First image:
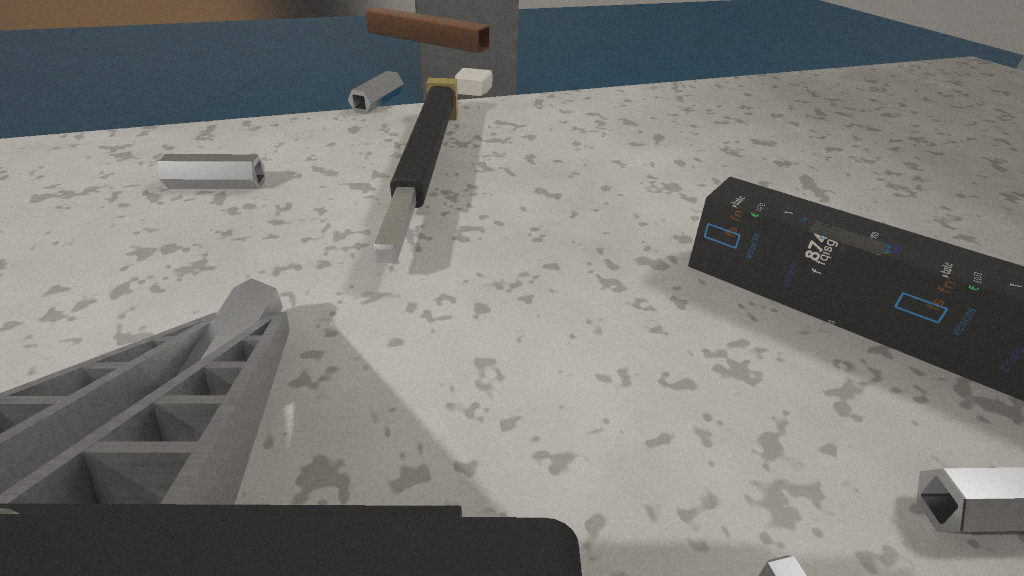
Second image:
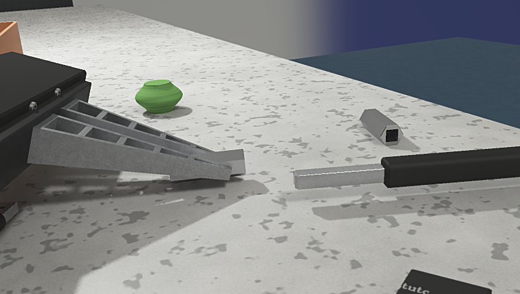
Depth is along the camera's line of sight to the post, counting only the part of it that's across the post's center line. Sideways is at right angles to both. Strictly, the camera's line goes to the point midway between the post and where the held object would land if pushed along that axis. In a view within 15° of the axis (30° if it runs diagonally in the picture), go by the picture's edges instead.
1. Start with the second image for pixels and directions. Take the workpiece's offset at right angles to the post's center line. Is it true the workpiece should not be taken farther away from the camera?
Yes
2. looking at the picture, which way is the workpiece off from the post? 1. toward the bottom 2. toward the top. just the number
2
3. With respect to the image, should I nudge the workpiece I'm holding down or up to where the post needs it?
down
